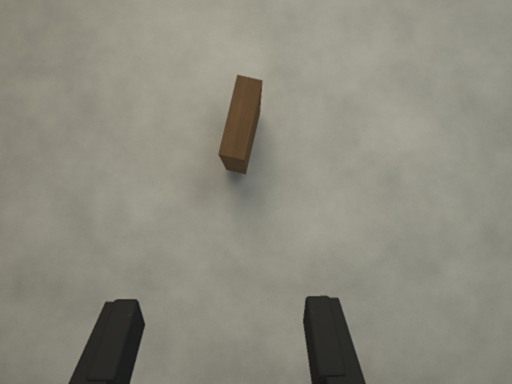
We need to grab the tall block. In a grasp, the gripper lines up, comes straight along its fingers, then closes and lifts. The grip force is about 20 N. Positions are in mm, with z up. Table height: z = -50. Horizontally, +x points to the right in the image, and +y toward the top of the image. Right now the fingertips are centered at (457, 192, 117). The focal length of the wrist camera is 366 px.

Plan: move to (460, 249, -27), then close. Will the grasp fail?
Yes
